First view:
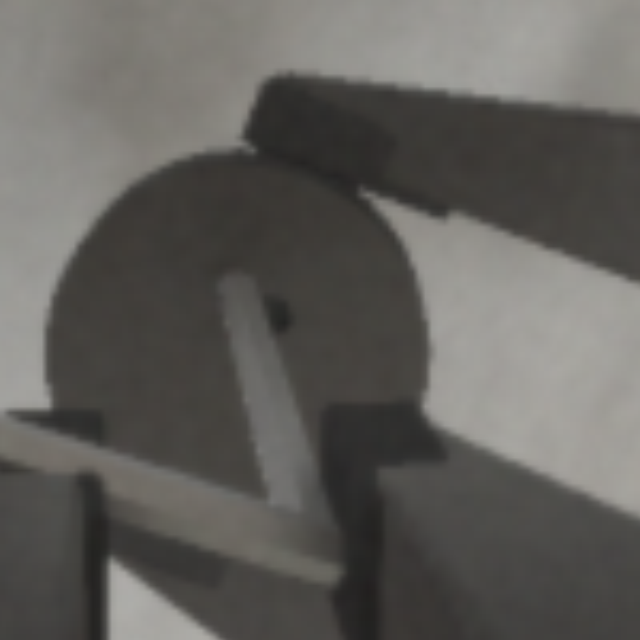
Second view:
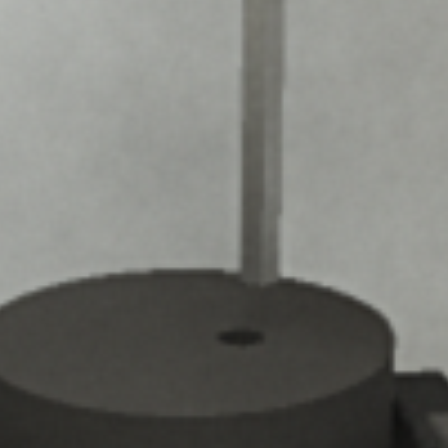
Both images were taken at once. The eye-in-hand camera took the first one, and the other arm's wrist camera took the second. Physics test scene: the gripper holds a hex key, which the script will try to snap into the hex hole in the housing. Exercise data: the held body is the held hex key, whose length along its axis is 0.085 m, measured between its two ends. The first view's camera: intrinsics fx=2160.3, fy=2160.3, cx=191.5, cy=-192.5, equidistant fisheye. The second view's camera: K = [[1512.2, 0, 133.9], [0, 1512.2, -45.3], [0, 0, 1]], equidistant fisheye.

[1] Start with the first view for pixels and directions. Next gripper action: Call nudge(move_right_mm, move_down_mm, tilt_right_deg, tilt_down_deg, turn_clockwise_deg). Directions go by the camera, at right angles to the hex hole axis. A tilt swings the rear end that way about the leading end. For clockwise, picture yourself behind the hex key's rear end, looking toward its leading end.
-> nudge(3.4, 3.8, -6, -3, 1)
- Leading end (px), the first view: (236, 289)
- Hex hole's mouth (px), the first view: (269, 316)
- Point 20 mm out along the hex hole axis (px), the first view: (264, 353)
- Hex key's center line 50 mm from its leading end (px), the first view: (273, 419)
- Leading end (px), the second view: (259, 279)
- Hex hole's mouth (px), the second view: (240, 337)
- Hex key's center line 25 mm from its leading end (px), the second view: (262, 44)
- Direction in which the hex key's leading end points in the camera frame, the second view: [0.01, 0.98, 0.21]
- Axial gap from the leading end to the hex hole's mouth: 4.6 mm
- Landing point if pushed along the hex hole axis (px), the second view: (258, 321)
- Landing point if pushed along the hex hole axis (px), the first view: (237, 282)
